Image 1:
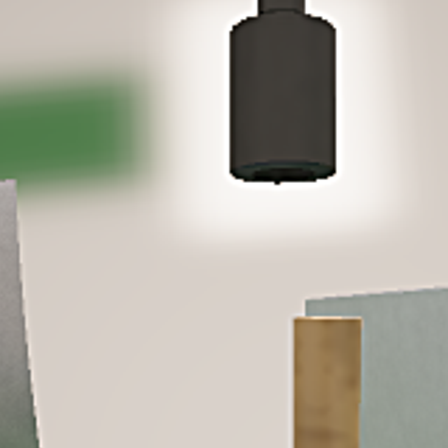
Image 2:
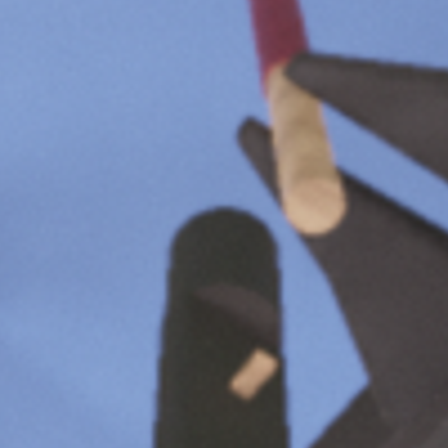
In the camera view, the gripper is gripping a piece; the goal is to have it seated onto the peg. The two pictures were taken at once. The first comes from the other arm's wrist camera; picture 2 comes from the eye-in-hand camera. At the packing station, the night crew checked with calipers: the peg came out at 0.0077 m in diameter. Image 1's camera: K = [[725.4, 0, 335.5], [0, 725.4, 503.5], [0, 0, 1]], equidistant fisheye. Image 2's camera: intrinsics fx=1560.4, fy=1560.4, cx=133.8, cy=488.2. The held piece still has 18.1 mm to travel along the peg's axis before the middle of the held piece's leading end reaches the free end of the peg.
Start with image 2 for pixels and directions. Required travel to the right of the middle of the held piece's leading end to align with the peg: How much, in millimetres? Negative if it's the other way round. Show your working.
Leading end at [223, 256], peg at [314, 206]
Gap along the axis ≈ 18.1 mm
Pushed straight on, it lands at [218, 193]
Its miss has a component of 93.3 px to the left
Scale that way ≈ 7.68 px/mm
Offset = 93.3 / 7.68 = 12.1 mm
Answer: 12.1

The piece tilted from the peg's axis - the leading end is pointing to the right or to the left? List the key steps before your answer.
Leading end at [223, 256]
30 mm back along its center line: [223, 387]
If it were straight, that would be at [235, 387]
The difference has a component of 11.6 px to the left
At about 9.49 px/mm, that's 11.6 / 9.49 = 1.2 mm
Its back end leans asin(1.2 / 30) = 2° that way, so its leading end points to the right
Answer: Right

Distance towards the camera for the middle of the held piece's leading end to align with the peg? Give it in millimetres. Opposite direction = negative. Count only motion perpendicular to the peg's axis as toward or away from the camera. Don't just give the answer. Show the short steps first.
Image 2: leading end at [223, 256], peg at [314, 206]
Image 1: leading end at [283, 174], peg at [327, 317]
Let g be the gap along the axis, d the offset away from image 2's camera, and s the offset to the right in image 2
s ≈ -12.1 mm
In image 2 it looks 3.5 mm out along the axis: 0.44 g + 0.9 d + 0.06 s = 3.5
In image 1 it looks 18.4 mm out along the axis: 1.0 g - 0.02 d - 0.02 s = 18.4
Solving: g = 18.1 mm, d = -4.1 mm
Answer: -4.1

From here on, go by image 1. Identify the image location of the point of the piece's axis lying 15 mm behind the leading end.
[282, 65]

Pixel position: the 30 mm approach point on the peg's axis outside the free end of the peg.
[330, 58]

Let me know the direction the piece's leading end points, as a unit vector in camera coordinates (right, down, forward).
[0.01, 0.97, 0.25]

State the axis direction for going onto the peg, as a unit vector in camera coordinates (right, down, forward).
[-0.01, 0.96, 0.28]

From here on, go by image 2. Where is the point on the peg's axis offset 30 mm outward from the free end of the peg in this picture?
[337, 318]

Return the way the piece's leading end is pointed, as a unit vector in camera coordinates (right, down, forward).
[0.05, -0.58, 0.81]

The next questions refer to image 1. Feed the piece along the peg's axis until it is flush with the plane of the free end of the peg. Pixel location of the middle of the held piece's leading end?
[282, 315]
